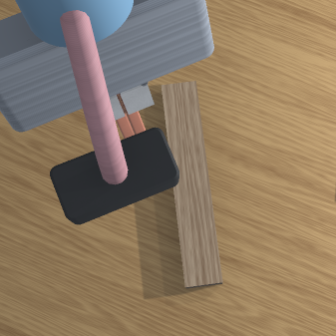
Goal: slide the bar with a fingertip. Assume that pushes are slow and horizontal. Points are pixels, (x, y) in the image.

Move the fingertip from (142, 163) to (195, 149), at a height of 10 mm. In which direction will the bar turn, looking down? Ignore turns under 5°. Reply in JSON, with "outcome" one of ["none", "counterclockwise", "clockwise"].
{"outcome": "clockwise"}

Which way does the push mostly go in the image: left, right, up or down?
right
